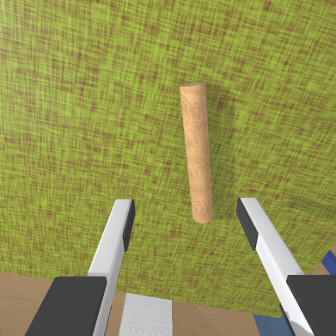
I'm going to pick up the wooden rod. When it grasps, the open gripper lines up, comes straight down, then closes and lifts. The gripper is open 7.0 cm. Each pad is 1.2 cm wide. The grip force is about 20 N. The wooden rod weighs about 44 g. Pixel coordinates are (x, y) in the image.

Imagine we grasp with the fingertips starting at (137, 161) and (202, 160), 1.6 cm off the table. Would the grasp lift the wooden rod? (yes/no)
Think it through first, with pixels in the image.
Way in: a finger hits the wooden rod at (203, 168).
Answer: no
